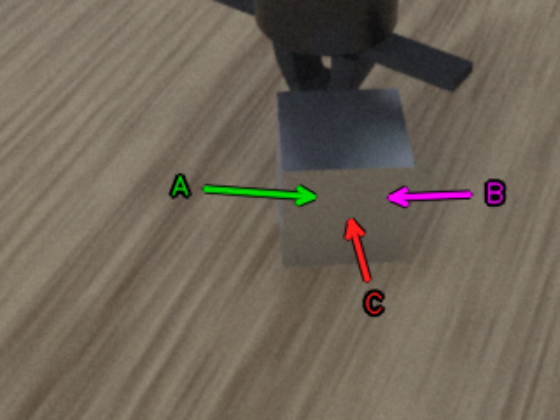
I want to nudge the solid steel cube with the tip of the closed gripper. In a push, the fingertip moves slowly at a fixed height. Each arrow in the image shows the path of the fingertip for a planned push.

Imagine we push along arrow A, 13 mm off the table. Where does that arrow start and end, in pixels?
From (205, 188) to (312, 196)

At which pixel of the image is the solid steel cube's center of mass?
(341, 175)

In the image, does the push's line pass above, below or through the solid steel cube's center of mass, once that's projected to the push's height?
Through it

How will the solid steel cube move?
It slides along with almost no turn.
